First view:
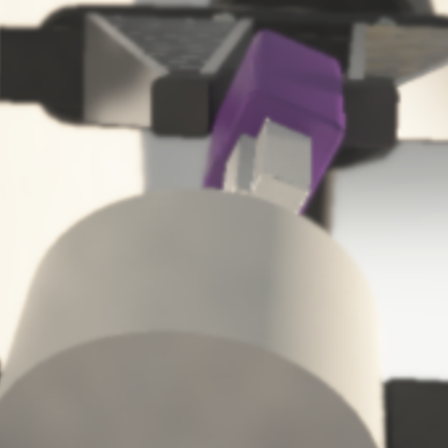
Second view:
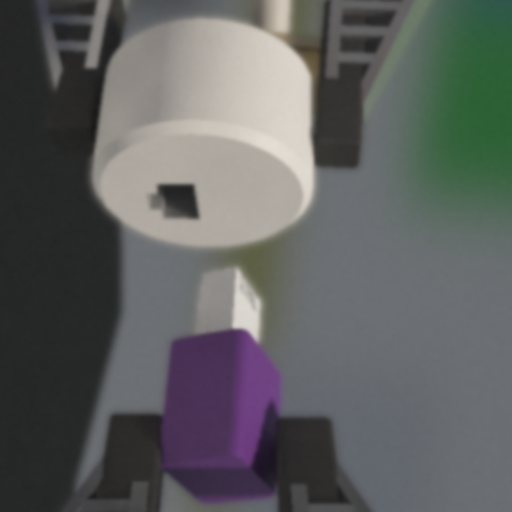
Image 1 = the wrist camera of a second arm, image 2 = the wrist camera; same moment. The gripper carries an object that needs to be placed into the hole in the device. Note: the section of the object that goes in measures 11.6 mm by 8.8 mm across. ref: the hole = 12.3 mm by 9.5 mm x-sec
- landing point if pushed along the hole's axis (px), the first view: [259, 306]
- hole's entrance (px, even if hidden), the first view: [164, 307]
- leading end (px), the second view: [232, 286]
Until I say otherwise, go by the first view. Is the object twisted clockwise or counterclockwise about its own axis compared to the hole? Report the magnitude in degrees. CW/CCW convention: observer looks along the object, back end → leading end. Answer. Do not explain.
20° counterclockwise
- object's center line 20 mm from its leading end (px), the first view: [272, 146]
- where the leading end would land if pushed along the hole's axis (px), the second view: [236, 206]
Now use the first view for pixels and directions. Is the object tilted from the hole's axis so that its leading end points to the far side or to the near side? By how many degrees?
7° to the near side
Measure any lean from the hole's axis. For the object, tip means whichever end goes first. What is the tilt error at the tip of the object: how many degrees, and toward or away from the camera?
7° toward the camera
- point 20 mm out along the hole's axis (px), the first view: [182, 206]
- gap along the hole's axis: 17 mm
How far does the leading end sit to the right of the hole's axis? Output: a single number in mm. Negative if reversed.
11
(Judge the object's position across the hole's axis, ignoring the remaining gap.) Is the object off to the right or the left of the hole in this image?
The right
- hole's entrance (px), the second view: [178, 201]
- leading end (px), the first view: [266, 217]
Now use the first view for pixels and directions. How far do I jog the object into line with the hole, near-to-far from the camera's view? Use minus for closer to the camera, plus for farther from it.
+2 mm
